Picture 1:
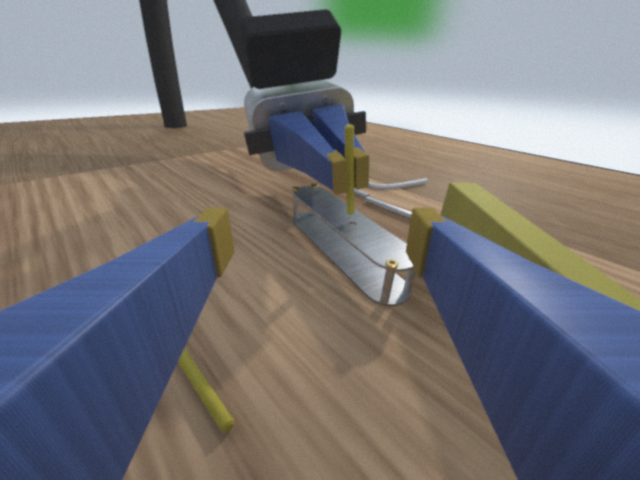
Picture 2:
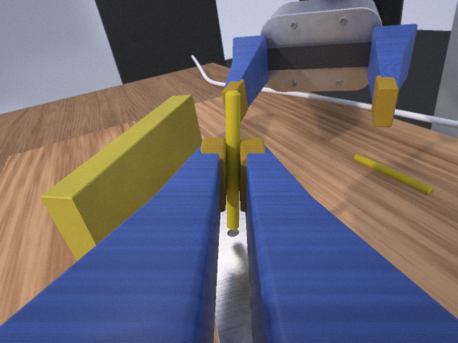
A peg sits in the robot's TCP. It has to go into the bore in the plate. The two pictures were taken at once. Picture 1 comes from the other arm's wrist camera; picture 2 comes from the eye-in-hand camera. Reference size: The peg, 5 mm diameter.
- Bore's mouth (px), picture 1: (352, 223)
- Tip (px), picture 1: (350, 213)
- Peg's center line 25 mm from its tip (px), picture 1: (350, 177)
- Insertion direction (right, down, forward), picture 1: [-0.04, 0.85, 0.52]
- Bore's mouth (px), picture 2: (233, 232)
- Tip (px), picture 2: (233, 227)
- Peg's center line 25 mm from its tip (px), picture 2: (233, 173)
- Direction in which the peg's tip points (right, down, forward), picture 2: [0.00, 0.89, 0.46]
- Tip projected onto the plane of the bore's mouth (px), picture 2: (234, 237)
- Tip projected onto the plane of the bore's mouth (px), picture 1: (350, 221)

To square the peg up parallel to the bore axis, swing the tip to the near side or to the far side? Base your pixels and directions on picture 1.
Near side

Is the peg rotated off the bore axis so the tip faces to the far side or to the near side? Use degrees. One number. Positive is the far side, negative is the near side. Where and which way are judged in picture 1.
+7

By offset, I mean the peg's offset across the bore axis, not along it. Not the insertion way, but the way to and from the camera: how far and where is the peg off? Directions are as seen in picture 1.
2.6 mm too far from the camera

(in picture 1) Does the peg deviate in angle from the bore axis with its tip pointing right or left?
Right

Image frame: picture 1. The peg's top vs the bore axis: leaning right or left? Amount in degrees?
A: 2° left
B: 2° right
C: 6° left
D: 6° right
C

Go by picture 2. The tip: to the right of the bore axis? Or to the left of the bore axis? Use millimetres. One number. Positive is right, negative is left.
+0.3
